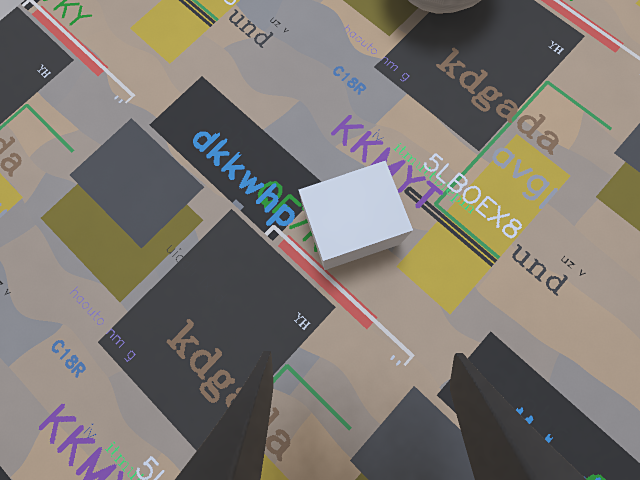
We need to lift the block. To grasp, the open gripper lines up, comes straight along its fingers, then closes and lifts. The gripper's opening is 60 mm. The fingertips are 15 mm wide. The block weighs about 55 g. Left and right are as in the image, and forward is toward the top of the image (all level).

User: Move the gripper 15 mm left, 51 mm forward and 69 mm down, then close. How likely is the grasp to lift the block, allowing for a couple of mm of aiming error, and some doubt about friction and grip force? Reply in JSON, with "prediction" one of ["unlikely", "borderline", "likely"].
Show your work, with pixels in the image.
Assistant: Open fingertips: [266, 251] and [379, 252]
Their height above the table: 14 mm
Way in: a finger hits the block at [381, 244].
Answer: {"prediction": "unlikely"}

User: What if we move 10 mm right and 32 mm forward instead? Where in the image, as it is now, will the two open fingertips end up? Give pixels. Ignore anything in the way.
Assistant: [302, 274] and [474, 275]
